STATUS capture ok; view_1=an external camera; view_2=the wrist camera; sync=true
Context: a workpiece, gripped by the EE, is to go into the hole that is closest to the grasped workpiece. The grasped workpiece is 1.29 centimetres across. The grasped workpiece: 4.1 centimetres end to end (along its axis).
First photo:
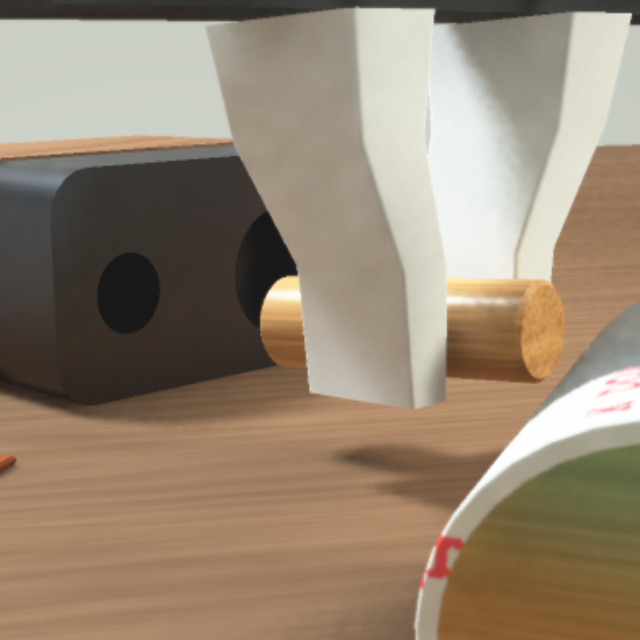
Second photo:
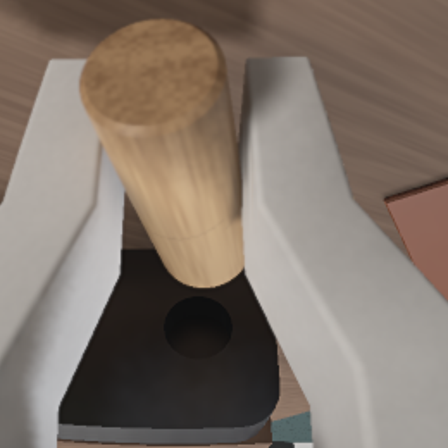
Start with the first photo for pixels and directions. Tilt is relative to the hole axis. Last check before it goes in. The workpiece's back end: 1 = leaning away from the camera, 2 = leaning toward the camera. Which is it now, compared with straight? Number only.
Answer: 1

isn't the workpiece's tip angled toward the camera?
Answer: yes

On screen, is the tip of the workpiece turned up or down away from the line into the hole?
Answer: down

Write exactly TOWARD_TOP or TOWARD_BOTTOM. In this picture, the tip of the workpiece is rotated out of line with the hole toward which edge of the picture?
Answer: TOWARD_BOTTOM

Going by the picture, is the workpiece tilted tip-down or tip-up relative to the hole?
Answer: tip-down

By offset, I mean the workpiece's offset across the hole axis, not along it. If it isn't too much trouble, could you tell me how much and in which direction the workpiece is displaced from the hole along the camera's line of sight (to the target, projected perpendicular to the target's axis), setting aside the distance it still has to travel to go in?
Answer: 1 mm toward the camera

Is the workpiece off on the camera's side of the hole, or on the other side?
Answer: the camera's side
